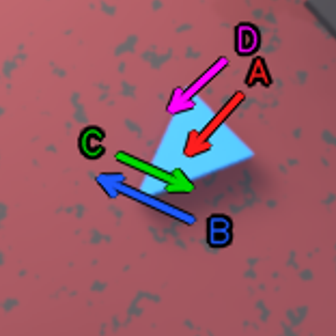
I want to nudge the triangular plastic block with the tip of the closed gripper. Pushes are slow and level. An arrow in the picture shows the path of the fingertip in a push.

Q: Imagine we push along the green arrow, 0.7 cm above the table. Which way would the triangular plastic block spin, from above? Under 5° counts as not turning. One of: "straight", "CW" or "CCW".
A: CCW
